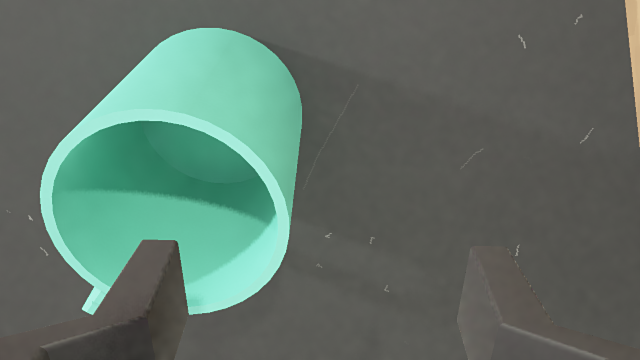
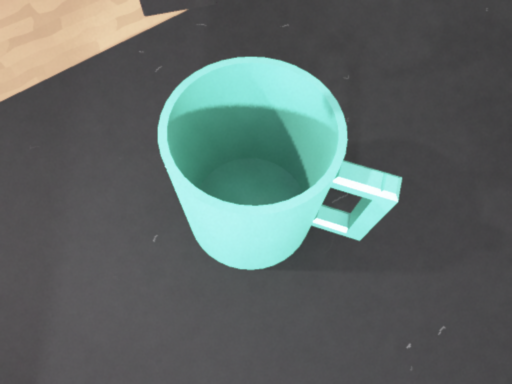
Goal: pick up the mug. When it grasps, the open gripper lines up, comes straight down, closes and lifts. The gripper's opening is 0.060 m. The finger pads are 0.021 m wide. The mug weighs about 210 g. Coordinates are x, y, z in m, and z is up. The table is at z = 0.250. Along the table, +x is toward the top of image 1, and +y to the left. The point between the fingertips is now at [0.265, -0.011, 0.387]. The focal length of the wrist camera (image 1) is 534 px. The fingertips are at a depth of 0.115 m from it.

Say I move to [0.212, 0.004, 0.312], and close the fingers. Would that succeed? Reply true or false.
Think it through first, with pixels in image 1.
Open fingertips: [208, 259] and [364, 262]
Their height above the table: 0.062 m
Way in: a finger hits the mug at [190, 314].
Answer: false
